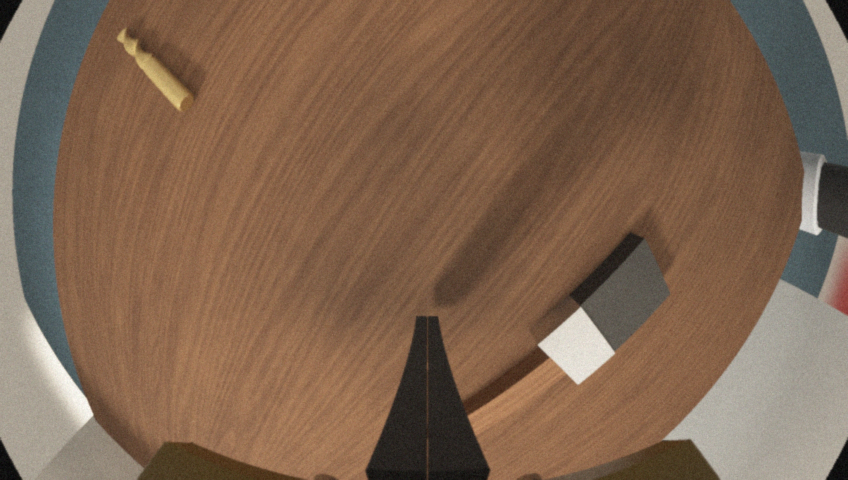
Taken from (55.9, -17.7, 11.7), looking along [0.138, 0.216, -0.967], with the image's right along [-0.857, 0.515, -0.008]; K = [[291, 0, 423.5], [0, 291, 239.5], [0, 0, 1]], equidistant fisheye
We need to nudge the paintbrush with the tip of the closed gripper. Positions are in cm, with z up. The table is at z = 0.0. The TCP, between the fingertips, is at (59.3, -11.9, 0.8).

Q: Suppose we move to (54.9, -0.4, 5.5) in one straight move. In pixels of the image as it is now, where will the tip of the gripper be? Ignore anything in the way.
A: (609, 472)

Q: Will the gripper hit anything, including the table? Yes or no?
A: No
